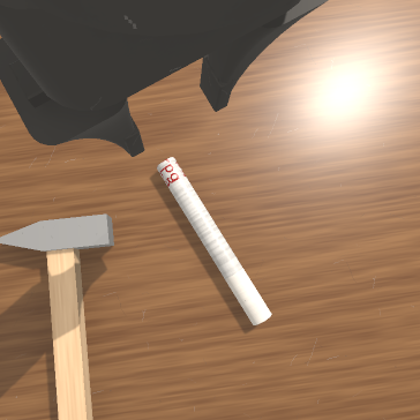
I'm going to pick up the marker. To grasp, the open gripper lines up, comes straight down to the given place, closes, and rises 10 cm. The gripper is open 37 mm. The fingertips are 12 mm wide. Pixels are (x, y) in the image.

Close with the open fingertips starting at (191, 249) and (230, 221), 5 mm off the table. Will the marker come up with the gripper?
Yes
